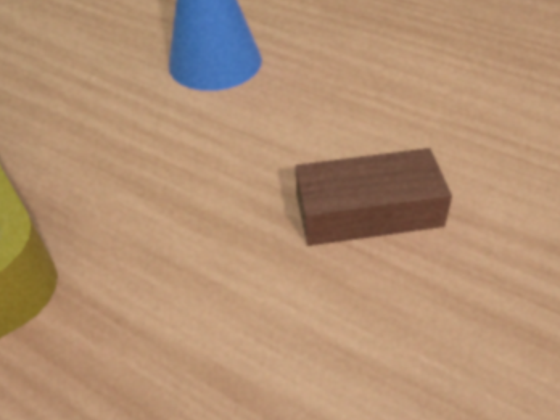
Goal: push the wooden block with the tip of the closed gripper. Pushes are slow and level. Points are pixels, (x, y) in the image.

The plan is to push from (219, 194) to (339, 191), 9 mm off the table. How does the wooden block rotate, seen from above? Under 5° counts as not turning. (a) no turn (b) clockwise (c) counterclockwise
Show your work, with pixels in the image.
In the image, it goes mostly right.
The center of mass is at (370, 195).
The push's line passes through the center of mass.
Pushing right, through the center of mass, slides it with almost no turn.
Answer: a
